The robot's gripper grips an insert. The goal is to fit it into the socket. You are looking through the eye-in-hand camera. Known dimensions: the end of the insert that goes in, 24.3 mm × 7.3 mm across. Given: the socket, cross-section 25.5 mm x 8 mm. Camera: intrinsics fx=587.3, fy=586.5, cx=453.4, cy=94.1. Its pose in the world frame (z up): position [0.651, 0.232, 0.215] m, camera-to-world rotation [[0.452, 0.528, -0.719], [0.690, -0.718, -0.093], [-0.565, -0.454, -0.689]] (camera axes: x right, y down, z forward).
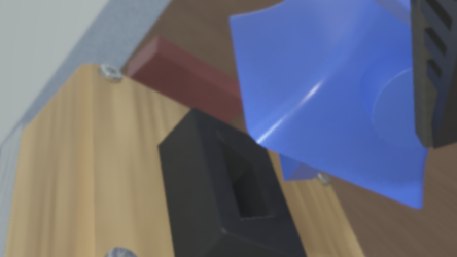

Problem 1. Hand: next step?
Swing the insert's tail end 3 degrees to the right and 7 degrees further from the camera, pivoting on its tip. Twist it 4 degrees anticlockwise, as seen from its tail end. Move the insert 2.2 mm to the left and 1.4 mm nearer to the camera. Then guide it straight in.
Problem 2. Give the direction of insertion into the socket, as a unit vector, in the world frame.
[0.00, -1.00, 0.00]
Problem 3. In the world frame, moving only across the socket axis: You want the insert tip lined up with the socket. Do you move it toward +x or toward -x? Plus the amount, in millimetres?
0.1 mm -x
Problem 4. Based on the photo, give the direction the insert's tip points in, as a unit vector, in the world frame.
[-0.08, -0.99, -0.12]
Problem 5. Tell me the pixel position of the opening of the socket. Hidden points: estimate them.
(247, 178)
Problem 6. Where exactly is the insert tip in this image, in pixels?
(290, 148)
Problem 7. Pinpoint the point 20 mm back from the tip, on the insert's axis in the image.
(350, 77)
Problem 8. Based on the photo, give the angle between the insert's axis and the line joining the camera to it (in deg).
63
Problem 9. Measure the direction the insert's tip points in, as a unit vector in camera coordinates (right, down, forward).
[-0.65, 0.72, 0.23]
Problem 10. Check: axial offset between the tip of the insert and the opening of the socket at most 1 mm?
No
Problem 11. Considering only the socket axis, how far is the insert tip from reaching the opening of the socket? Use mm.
10.1 mm
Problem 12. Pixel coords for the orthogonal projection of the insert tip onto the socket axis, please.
(280, 143)
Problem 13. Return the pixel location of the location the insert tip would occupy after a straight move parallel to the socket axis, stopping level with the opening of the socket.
(257, 183)
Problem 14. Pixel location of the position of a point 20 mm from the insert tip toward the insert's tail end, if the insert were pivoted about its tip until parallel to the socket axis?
(356, 78)
